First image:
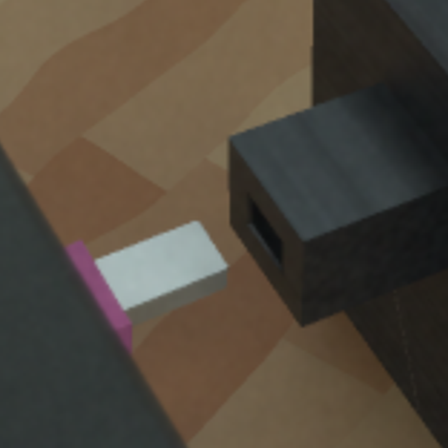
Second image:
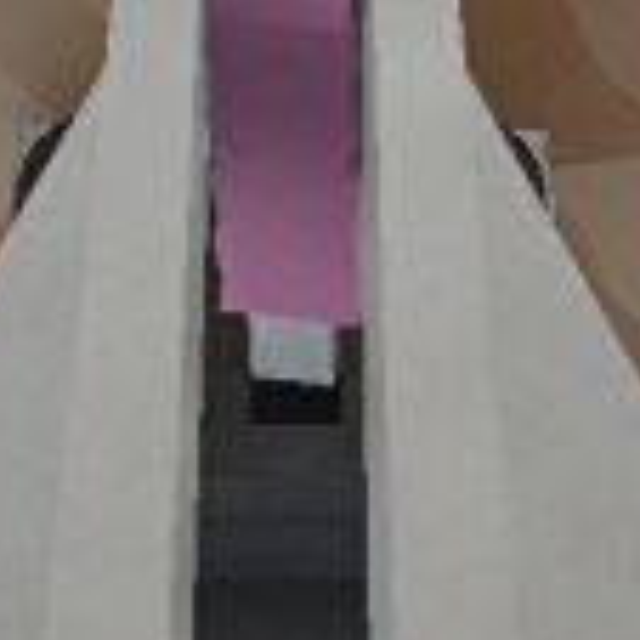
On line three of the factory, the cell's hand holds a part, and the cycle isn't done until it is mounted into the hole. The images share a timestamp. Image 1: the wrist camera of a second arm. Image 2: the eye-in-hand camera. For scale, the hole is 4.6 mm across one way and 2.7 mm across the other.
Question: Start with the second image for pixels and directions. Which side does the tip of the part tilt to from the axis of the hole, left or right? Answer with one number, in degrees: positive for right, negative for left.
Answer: 1
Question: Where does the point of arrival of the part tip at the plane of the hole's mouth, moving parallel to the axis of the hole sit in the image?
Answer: [295, 395]
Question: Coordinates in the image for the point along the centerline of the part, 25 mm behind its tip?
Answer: [286, 81]
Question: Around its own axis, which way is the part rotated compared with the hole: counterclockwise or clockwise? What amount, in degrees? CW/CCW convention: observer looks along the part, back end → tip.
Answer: clockwise, 7 degrees
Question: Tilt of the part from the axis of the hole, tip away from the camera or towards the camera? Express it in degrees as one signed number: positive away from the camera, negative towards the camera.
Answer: 0
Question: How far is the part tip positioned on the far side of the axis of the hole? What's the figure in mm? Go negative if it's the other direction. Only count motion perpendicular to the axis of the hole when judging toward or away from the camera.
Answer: 0.0
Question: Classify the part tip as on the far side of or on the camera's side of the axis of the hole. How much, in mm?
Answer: 0.0 mm
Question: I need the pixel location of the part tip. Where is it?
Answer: [296, 359]
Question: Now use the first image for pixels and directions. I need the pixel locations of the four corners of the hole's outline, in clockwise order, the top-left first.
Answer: [248, 195], [281, 242], [281, 270], [248, 223]
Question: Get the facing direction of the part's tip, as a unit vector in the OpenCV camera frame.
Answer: [0.84, -0.37, 0.40]
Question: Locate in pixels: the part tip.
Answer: [212, 253]
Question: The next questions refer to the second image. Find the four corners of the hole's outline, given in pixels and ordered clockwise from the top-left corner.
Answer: [253, 369], [340, 370], [340, 422], [252, 421]
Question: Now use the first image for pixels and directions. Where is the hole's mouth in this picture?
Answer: [264, 232]
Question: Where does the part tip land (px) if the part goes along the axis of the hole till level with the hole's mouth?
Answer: [265, 233]
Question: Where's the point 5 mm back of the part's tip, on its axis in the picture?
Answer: [141, 282]
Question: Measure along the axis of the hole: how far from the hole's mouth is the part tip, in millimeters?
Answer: 3.7 mm
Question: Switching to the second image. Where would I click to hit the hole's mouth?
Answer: [296, 395]
